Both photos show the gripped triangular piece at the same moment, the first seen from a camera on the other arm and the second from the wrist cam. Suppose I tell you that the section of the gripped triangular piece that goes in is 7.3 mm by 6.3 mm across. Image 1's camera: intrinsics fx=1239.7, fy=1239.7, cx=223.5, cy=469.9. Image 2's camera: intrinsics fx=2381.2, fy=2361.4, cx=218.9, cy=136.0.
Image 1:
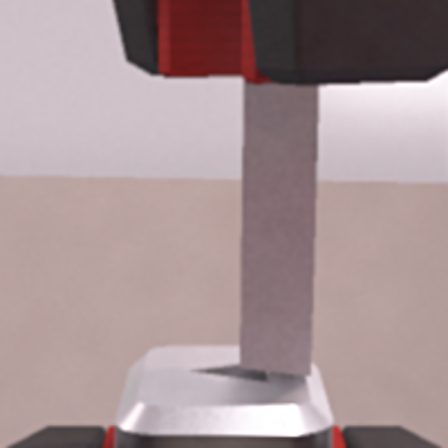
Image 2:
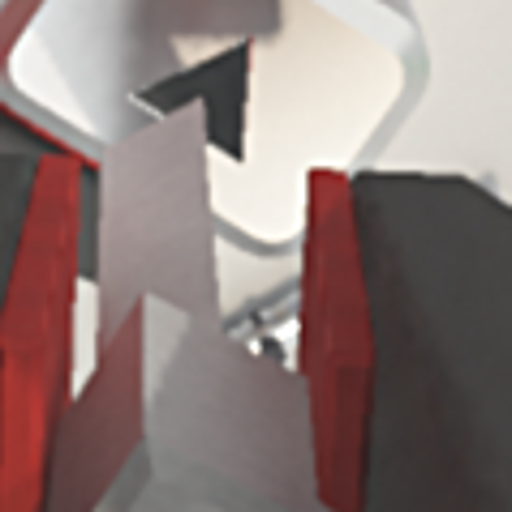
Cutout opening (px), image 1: (240, 370)
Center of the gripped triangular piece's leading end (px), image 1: (284, 368)
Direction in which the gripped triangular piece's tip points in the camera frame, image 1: [-0.01, 0.96, 0.29]
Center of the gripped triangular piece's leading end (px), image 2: (168, 150)
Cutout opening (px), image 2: (207, 100)
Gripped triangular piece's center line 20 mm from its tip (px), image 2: (173, 266)
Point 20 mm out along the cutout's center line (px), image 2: (208, 201)
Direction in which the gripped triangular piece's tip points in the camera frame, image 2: [-0.03, -0.32, 0.95]
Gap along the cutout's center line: 0 mm
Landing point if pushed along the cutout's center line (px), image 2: (168, 149)
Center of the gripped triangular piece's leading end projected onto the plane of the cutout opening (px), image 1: (284, 371)

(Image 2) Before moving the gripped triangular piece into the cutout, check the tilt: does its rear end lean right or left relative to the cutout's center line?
Right

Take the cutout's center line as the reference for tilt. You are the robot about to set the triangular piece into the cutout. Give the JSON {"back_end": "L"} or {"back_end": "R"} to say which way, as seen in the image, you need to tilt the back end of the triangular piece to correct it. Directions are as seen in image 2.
{"back_end": "L"}

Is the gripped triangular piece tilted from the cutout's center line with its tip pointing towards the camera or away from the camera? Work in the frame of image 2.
Towards

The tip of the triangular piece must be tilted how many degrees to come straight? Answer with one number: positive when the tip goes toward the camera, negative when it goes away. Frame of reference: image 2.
-1.6°

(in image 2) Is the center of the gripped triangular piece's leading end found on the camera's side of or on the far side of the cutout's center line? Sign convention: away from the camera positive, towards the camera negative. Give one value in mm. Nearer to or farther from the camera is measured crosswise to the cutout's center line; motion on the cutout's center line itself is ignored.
3

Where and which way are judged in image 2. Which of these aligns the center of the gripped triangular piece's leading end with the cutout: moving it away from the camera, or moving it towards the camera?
Towards

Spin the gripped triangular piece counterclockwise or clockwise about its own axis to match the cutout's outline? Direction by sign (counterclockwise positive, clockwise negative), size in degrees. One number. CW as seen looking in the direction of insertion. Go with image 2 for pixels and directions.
-2.7
